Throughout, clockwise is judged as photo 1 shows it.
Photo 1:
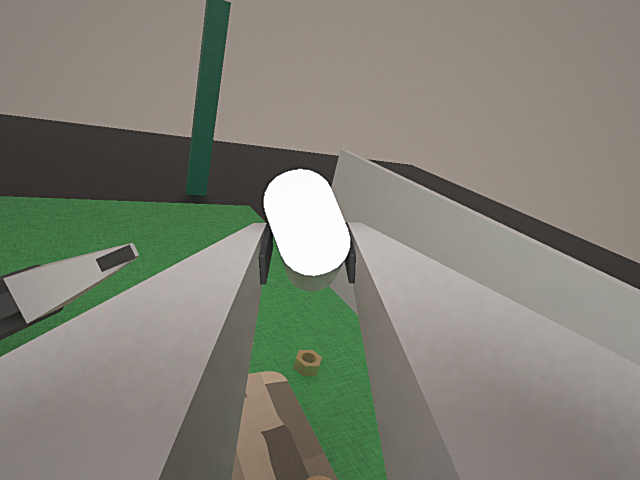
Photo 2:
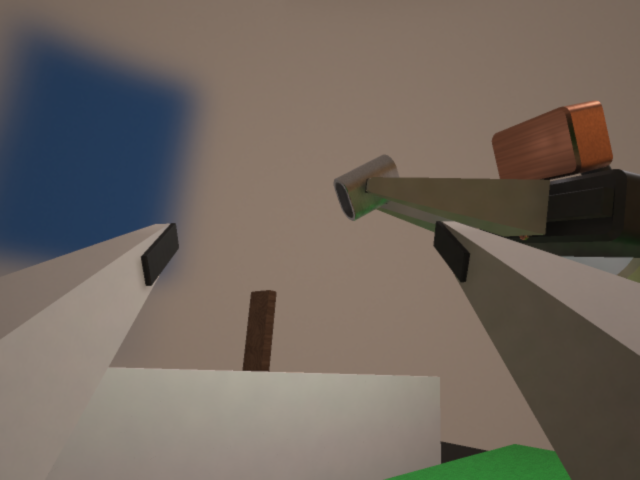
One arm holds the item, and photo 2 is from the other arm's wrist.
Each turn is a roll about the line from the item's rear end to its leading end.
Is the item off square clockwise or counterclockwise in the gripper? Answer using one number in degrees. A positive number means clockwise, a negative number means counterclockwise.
-20.0
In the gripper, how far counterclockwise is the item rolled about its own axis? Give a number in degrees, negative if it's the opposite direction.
20.0
